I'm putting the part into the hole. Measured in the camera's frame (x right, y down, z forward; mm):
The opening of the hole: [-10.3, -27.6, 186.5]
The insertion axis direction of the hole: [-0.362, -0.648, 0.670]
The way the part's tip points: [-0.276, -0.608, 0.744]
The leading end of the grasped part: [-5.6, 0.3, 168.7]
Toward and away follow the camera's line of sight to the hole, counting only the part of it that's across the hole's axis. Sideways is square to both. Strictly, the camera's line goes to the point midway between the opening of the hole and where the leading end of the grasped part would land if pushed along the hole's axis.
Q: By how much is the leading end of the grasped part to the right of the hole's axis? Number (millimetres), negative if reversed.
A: -9

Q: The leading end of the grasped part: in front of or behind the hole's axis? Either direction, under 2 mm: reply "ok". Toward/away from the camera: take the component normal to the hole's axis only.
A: behind

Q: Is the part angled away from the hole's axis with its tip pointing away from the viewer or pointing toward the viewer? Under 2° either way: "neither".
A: away

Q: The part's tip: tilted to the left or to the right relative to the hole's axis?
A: right
